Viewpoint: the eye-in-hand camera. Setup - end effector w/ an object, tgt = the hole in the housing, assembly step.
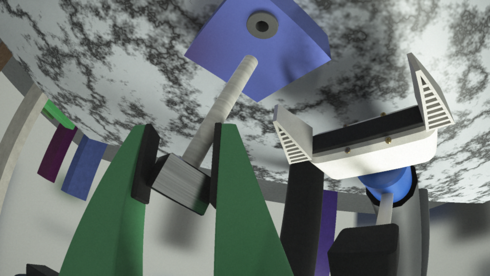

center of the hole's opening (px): (262, 26)
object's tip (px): (250, 60)
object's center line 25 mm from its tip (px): (227, 98)
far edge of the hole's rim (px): (260, 31)
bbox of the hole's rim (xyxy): [255, 20, 268, 31]
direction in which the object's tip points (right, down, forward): [0.40, -0.81, 0.43]
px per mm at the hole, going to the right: 1.6
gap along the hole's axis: 39 mm
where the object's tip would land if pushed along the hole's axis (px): (261, 21)

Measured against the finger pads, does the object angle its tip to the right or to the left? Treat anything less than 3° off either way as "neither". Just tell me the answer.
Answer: right

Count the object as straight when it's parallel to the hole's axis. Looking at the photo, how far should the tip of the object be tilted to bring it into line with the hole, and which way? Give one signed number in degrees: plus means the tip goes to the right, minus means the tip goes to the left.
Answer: -12.1°

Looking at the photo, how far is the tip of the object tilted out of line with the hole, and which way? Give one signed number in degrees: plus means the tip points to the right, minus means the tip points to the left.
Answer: 12.1°

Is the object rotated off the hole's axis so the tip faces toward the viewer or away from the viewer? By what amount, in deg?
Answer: 3.0° toward

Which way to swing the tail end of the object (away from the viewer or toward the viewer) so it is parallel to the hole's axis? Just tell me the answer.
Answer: toward

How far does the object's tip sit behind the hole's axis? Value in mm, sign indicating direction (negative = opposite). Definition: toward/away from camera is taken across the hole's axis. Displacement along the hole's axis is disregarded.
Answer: -4

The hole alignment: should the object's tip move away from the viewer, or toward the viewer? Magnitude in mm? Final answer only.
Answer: 4 mm away
